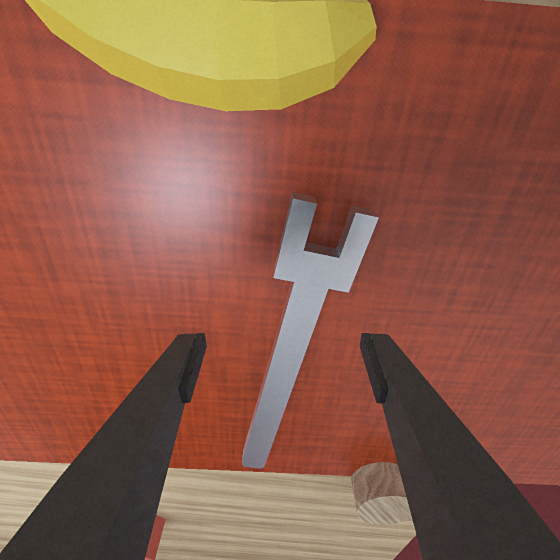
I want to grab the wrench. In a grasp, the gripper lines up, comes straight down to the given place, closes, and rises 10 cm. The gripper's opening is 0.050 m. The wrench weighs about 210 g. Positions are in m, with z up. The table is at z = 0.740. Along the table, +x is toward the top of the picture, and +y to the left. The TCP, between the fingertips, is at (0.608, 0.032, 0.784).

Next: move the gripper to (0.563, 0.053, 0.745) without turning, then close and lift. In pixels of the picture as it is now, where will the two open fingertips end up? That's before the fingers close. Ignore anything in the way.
(191, 354) and (290, 354)

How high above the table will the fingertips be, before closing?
0.005 m

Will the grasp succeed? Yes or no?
No

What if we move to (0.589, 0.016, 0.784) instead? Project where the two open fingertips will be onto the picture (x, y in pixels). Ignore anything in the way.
(257, 379) and (398, 380)

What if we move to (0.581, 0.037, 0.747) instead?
(219, 329) and (326, 329)
